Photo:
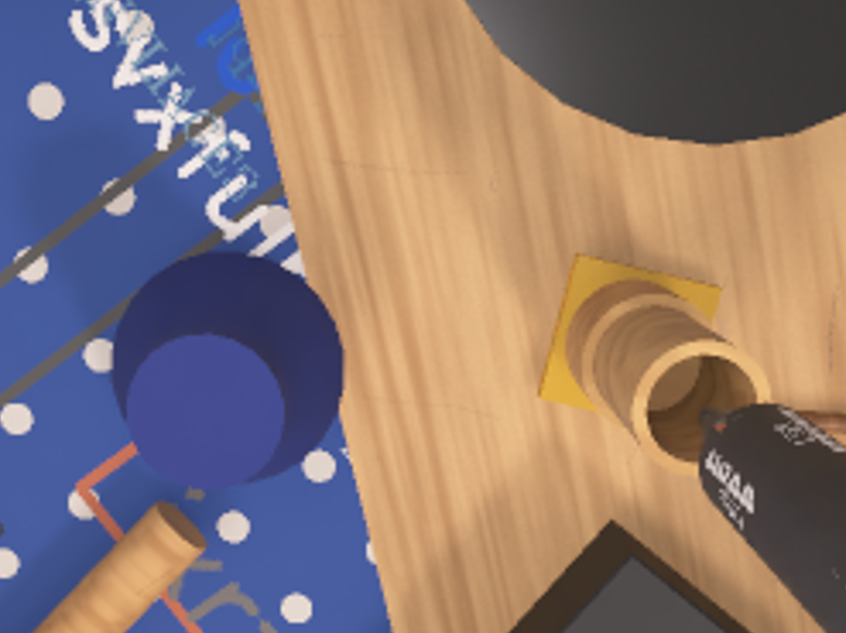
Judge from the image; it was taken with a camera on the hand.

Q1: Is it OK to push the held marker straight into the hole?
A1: Yes. It's lined up and straight, so slide it straight in.
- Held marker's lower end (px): [705, 413]
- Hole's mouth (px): [701, 409]
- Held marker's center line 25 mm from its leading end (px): [746, 450]
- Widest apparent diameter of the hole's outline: 114 px
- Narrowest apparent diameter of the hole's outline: 105 px
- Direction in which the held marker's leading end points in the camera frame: [0.03, -0.30, 0.95]
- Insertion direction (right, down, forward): [0.03, -0.30, 0.95]
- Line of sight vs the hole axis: 17°
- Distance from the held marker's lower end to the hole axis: 0 mm
